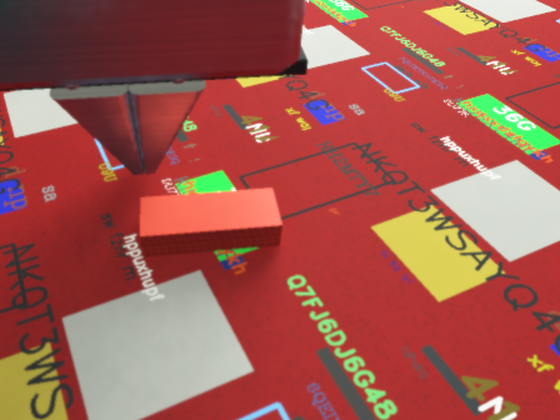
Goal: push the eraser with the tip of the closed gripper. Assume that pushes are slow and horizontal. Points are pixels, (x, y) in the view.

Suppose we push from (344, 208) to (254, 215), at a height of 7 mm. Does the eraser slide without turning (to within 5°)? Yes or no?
Yes
